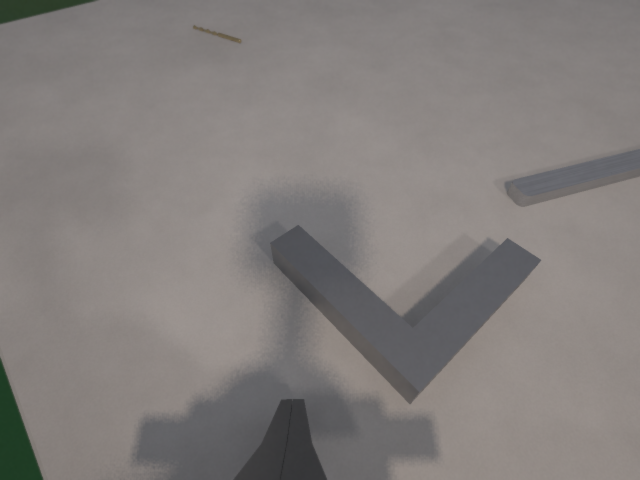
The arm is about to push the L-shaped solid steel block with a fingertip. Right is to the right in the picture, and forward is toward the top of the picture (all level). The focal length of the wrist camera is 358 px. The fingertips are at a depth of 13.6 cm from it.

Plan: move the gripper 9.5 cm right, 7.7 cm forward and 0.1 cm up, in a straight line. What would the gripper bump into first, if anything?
The L-shaped solid steel block

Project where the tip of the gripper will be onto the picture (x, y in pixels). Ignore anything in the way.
(484, 243)

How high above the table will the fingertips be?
0.8 cm
